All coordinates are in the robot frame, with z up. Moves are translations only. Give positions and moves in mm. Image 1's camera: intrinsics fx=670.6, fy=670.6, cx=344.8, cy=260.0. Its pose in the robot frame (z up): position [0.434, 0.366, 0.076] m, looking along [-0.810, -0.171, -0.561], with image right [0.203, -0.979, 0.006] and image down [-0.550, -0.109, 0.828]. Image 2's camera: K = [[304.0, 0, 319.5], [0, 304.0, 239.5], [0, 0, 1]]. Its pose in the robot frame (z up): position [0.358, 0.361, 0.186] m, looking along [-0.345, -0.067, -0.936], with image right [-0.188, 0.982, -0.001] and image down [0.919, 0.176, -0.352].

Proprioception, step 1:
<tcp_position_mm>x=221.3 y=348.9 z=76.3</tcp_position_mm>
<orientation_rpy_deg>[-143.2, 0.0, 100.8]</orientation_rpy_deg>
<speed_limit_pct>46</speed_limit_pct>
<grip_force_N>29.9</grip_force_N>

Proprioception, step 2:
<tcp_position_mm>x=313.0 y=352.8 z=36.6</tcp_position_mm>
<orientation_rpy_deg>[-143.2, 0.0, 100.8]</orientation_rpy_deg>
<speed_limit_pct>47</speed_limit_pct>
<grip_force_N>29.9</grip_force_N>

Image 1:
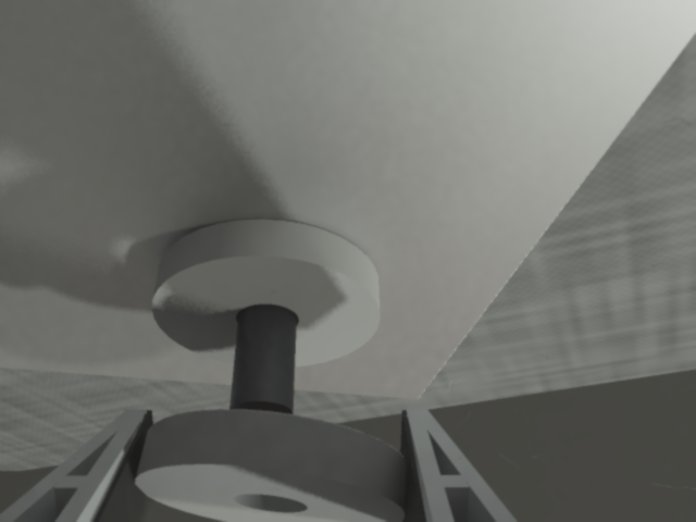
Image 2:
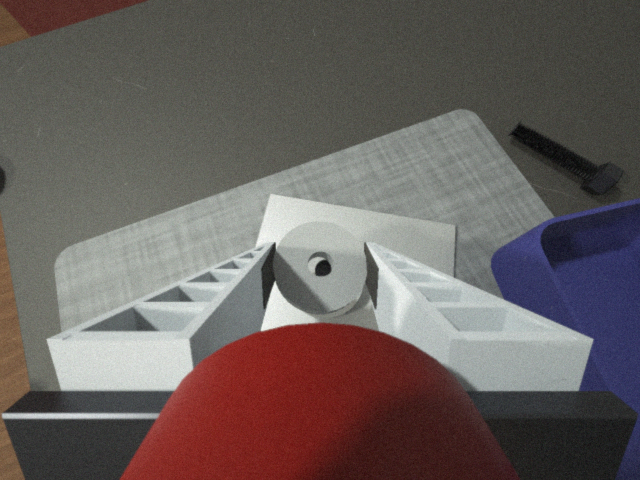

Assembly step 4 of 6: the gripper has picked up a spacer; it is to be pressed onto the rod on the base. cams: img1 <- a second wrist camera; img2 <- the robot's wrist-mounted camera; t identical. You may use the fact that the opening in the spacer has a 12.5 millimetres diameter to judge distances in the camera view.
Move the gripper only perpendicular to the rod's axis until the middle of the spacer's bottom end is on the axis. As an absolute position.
x=310.6 y=356.0 z=36.6

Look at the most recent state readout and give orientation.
[-143.2, 0.0, 100.8]
